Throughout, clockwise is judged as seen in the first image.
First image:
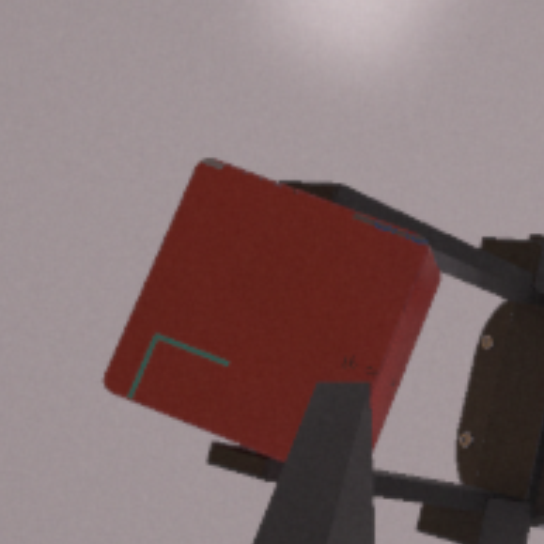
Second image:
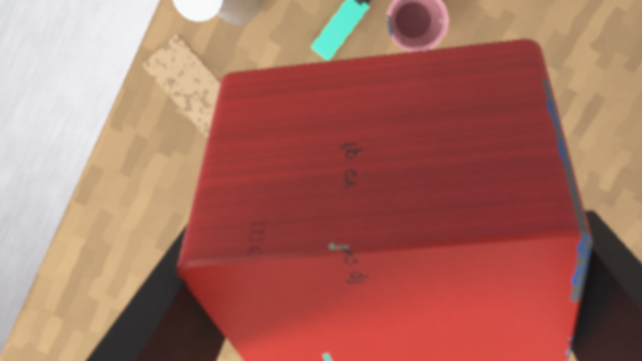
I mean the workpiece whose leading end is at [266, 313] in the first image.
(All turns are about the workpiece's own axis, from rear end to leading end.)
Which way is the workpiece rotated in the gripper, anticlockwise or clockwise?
clockwise
